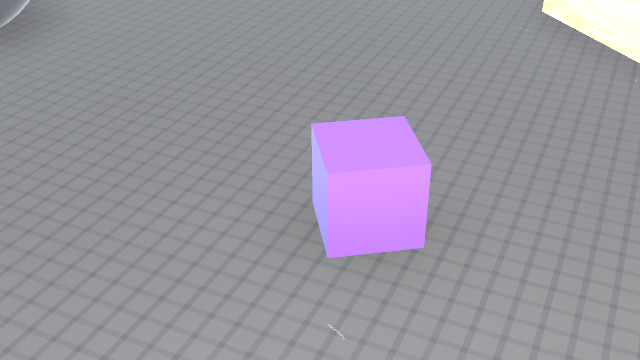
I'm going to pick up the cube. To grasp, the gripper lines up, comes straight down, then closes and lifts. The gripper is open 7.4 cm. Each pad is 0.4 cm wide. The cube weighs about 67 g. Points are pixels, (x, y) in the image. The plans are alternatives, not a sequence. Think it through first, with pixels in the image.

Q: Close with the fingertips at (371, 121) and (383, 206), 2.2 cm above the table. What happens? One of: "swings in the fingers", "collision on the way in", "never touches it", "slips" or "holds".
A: Way in: a finger hits the cube at (390, 165).
Answer: collision on the way in

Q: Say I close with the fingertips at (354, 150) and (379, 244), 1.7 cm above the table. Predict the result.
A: Way in: clear.
The fingers overlap it by 2.5 cm from their tips.
Width at the pads: 4.1 cm
Once gripped, the pads press on it head-on.
Weight: about 67 g
Center of mass: (367, 185), 0.1 cm horizontally from the middle of where it's gripped
The pads can hold that.
Answer: It's held firmly, and lifts cleanly.

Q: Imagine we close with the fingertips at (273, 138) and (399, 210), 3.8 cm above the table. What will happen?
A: Way in: clear.
The fingers overlap it by 0.4 cm from their tips.
They meet a corner or a slope.
That's too steep for friction to hold.
Answer: It slips out as the fingers close.

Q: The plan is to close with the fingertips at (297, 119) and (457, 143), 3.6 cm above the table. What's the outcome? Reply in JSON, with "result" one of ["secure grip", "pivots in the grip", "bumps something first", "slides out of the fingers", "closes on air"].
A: Way in: clear.
The fingers overlap it by 0.6 cm from their tips.
They meet a corner or a slope.
That's too steep for friction to hold.
Answer: {"result": "slides out of the fingers"}

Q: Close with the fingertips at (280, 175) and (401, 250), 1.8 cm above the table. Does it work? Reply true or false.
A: Way in: clear.
The fingers overlap it by 2.4 cm from their tips.
They meet a corner or a slope.
That's too steep for friction to hold.
Answer: false
